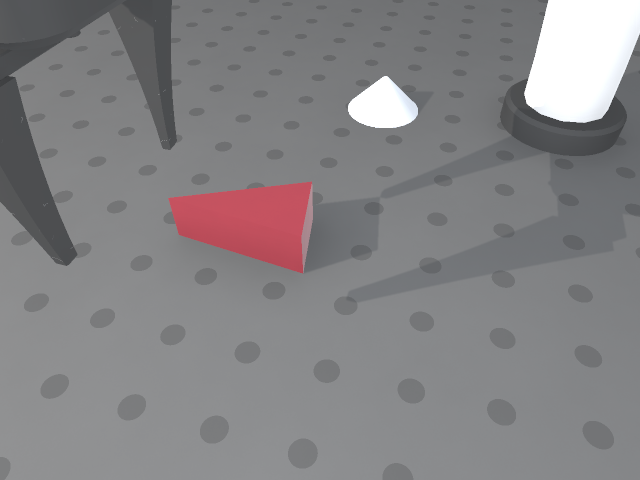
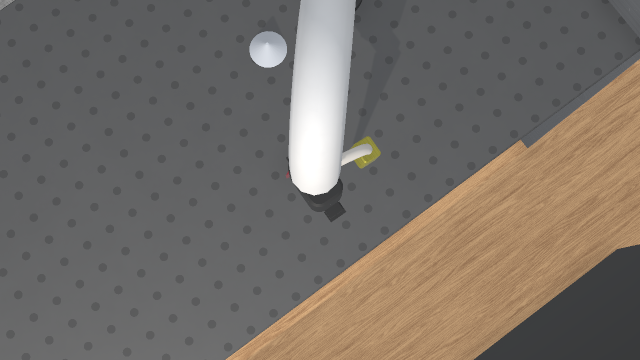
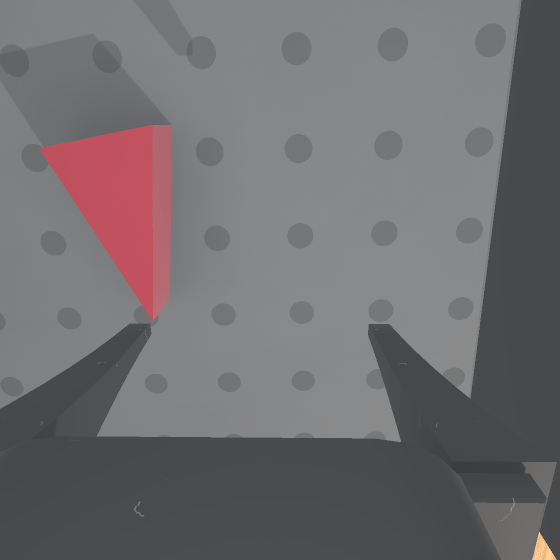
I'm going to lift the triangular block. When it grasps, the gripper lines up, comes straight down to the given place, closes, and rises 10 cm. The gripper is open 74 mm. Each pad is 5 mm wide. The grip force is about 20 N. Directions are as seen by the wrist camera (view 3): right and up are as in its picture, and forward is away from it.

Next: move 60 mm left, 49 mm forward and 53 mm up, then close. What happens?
It's held firmly, and lifts cleanly.

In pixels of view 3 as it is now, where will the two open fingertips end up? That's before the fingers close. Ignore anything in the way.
(51, 200) and (213, 200)

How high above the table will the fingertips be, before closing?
16 mm
